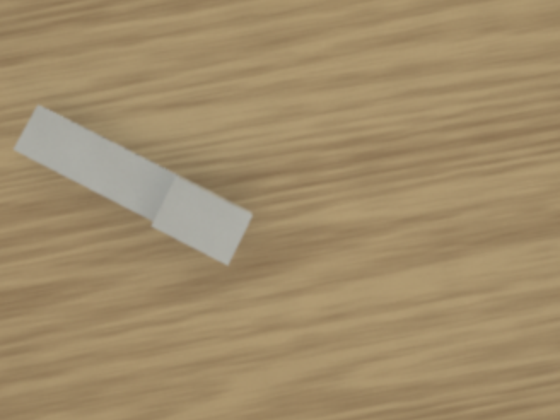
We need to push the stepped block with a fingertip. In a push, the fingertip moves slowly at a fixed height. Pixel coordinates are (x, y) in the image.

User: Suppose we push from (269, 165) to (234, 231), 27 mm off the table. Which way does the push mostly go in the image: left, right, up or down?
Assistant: down

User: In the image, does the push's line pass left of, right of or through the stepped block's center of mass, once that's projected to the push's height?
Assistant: Right of it

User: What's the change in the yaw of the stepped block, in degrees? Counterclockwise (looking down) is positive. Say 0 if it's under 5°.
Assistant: -18
